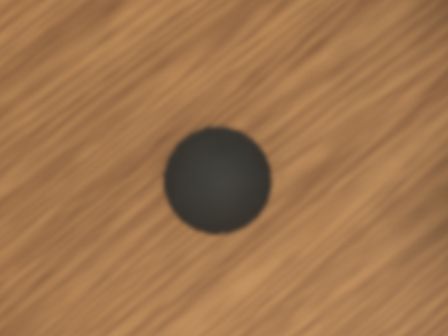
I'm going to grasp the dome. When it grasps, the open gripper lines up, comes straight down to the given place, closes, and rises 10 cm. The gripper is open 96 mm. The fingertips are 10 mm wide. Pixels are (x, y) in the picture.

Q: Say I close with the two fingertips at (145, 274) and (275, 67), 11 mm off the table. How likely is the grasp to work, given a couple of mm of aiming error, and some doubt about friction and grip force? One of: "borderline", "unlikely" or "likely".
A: borderline
